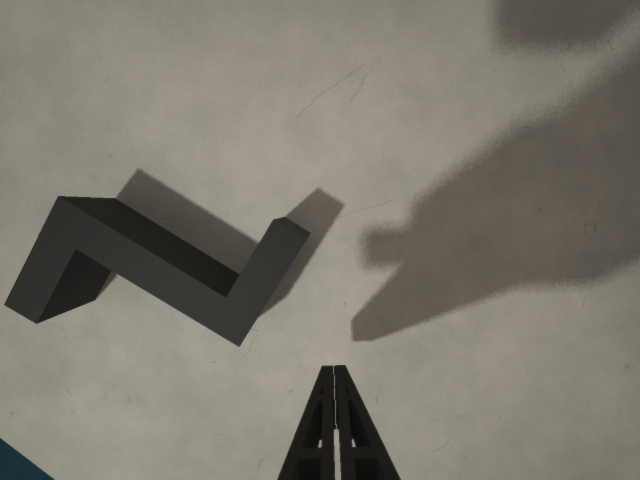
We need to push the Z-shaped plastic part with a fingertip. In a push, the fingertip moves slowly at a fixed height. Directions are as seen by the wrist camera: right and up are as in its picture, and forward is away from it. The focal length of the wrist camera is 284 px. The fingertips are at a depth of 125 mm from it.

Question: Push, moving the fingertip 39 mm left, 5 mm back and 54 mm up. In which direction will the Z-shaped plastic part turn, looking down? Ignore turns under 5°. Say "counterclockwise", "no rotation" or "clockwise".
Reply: counterclockwise

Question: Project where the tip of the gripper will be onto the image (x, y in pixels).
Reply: [241, 256]

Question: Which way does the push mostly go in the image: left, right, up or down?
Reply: up

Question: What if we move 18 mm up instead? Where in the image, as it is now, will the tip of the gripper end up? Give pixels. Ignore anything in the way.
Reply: [334, 337]

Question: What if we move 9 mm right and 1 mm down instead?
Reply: [355, 379]
